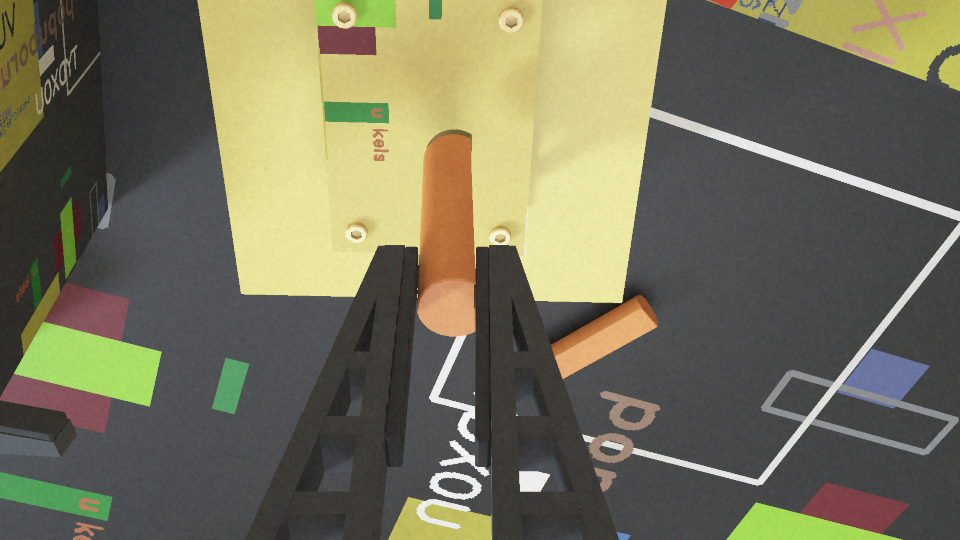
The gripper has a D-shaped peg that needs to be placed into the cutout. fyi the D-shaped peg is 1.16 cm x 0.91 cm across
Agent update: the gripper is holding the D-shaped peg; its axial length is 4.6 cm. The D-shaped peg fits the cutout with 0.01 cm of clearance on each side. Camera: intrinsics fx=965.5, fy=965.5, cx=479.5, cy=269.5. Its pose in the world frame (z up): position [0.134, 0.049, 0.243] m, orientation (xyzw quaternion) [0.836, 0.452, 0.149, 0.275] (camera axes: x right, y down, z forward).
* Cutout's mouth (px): [454, 155]
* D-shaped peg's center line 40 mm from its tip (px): [454, 286]
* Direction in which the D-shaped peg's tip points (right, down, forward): [-0.03, -0.60, 0.80]
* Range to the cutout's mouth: 19.7 cm
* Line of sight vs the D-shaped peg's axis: 30°
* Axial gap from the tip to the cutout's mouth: 8.8 mm
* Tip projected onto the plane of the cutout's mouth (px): [454, 138]
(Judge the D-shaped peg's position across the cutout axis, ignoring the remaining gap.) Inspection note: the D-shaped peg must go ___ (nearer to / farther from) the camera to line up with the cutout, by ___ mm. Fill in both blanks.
Farther from, 3.9 mm
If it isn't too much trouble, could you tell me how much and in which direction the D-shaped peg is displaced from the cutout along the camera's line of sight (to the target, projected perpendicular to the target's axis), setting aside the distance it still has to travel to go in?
3.9 mm toward the camera
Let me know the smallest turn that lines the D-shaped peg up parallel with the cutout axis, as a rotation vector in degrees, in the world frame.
[1, -1, 0]
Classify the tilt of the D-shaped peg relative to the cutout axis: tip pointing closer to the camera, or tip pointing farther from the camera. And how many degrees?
0°
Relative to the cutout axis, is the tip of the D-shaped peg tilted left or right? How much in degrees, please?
Left, 1°
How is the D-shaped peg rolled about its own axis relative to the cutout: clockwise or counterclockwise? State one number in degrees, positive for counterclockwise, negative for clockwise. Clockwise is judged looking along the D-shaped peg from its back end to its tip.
2
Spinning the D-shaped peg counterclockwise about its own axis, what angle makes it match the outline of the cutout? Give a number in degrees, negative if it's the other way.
-2
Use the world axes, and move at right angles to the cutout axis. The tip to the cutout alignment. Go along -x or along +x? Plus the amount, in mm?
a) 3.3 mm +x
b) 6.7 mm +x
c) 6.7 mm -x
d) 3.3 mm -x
a
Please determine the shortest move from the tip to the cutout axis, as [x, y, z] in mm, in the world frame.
[3.3, -2.1, 0.0]
